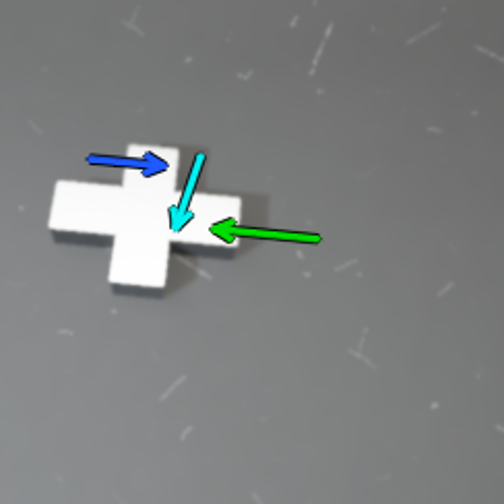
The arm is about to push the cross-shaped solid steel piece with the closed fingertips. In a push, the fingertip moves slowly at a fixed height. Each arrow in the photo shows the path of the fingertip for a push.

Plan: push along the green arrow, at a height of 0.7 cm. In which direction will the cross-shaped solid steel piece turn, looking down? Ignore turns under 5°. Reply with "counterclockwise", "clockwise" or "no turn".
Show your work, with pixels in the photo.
The push goes from (317, 238) to (214, 228).
In the photo, it goes mostly left.
The center of mass is at (145, 221).
The push's line passes through the center of mass.
Pushing left, through the center of mass, slides it with almost no turn.
Answer: no turn
